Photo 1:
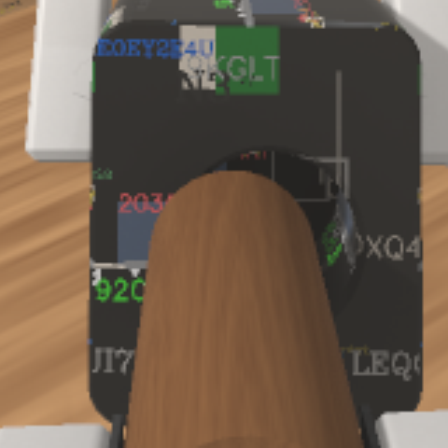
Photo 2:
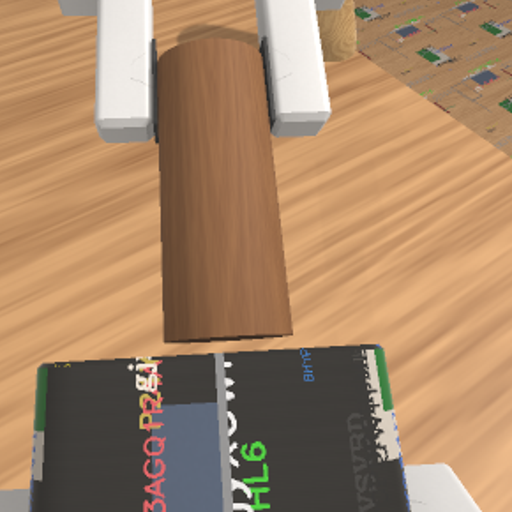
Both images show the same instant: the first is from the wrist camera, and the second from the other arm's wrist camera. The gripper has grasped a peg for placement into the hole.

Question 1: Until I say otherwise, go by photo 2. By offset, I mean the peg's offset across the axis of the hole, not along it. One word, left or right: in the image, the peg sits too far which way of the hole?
right
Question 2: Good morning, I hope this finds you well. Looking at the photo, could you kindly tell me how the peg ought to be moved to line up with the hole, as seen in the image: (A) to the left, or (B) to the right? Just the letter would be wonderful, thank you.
A
